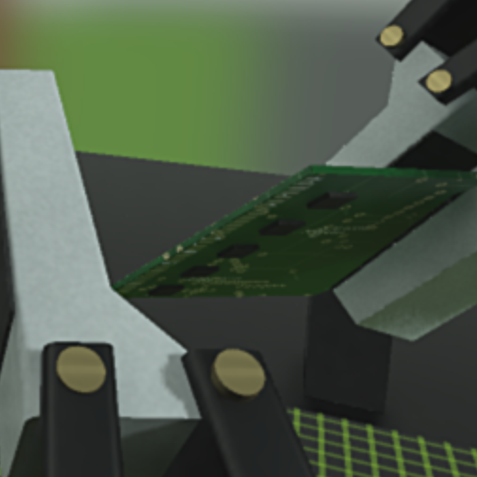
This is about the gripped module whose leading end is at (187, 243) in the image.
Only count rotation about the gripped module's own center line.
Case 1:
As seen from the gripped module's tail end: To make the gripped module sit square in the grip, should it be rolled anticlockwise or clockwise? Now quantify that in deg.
Clockwise, 19°
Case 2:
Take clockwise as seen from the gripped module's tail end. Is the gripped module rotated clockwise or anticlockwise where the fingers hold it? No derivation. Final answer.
Anticlockwise
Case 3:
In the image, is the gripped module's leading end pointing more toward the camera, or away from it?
Toward
